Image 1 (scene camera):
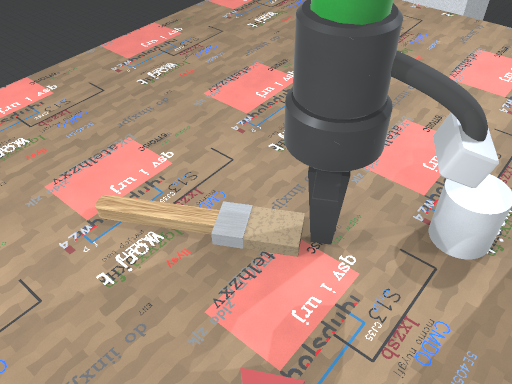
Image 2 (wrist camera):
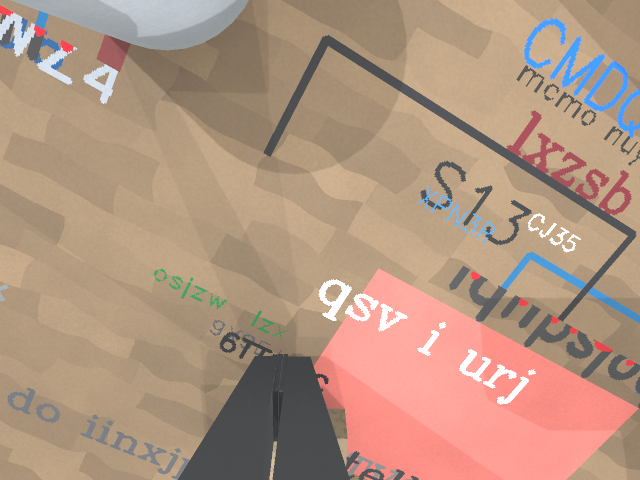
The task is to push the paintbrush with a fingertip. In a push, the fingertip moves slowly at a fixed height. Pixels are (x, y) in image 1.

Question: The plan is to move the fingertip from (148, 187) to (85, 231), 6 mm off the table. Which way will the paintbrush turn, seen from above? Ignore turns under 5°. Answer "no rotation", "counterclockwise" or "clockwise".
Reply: counterclockwise
